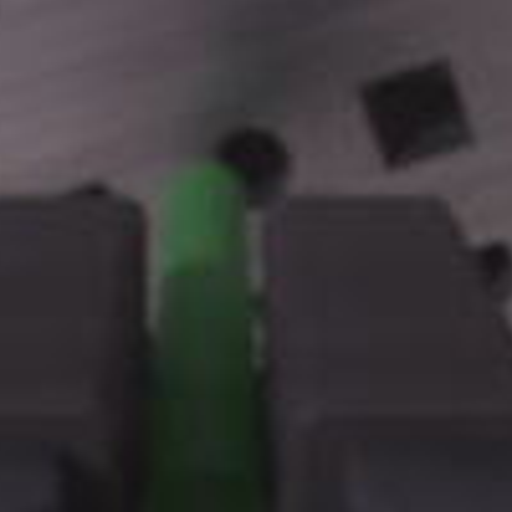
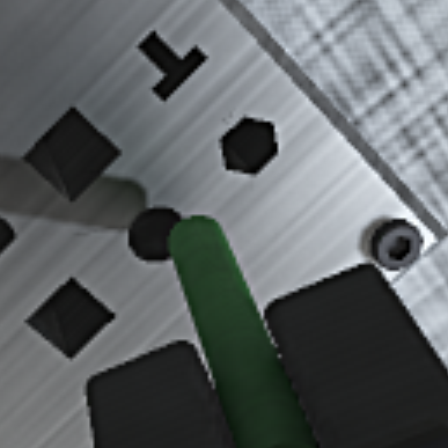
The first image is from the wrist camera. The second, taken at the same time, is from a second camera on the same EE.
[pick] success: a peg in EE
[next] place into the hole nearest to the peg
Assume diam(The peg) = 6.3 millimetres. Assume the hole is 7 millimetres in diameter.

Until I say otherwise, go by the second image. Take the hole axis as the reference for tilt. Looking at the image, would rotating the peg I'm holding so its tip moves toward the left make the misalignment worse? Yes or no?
No

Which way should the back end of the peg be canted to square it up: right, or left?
It should be canted right.

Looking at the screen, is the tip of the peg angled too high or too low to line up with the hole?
Too high

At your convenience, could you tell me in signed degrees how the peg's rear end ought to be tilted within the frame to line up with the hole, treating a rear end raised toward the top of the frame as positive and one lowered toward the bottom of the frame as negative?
+2°

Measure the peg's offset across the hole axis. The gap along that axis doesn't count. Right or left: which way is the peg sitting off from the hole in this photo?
right

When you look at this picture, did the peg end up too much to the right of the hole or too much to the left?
right

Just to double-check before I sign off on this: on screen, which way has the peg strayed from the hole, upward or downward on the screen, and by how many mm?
Upward, 1.8 mm

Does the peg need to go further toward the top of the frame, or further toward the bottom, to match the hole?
Further toward the bottom
